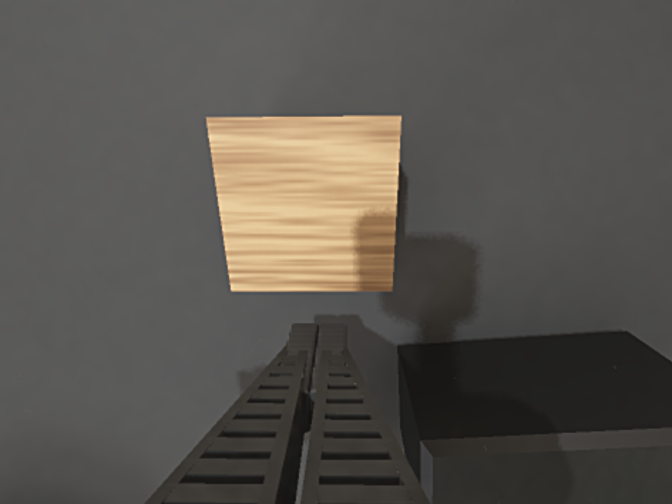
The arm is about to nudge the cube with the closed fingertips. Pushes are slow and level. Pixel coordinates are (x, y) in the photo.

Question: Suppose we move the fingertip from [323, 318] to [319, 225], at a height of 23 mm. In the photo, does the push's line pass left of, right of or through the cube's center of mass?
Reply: Through it

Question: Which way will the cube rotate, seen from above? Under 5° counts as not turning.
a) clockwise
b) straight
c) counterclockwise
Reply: b
